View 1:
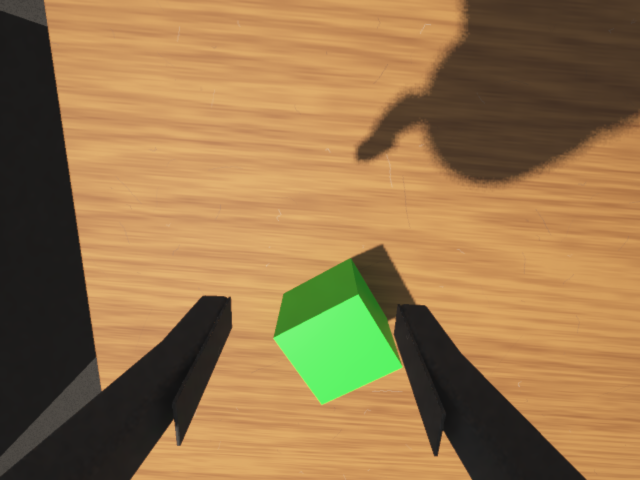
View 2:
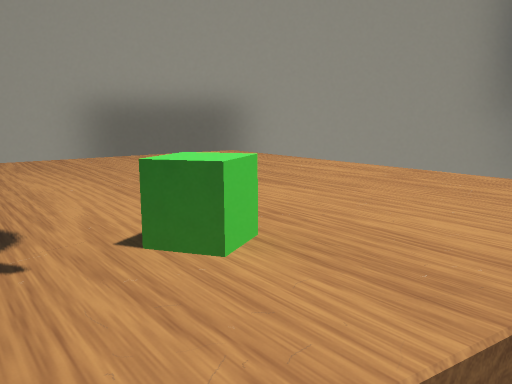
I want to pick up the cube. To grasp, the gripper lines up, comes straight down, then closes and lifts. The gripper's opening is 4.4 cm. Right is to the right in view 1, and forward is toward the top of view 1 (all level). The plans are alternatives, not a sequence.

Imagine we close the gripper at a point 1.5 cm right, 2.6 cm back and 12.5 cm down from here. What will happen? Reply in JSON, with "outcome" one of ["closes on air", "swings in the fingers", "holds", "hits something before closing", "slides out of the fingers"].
{"outcome": "closes on air"}

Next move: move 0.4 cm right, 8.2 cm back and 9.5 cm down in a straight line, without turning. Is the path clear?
No

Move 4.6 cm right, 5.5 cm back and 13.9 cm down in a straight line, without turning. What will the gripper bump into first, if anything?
The cube

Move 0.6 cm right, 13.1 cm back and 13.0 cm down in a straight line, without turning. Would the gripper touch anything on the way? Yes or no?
Yes
